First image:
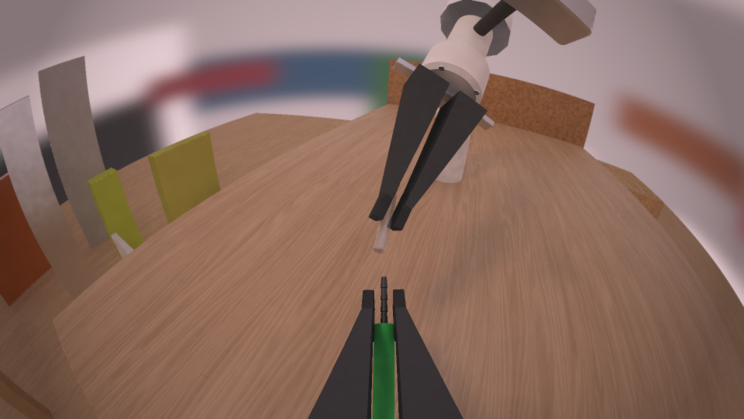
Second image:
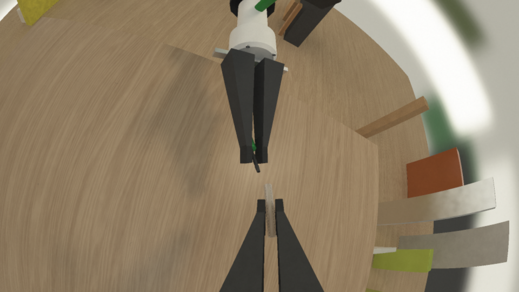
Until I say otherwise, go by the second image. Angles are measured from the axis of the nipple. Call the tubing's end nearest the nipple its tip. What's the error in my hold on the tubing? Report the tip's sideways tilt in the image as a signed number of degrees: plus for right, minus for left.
12.8°
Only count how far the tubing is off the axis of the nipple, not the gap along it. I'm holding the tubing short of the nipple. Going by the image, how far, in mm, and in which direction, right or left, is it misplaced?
3.7 mm, right
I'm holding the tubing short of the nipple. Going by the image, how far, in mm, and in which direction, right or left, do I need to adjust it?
3.7 mm, left
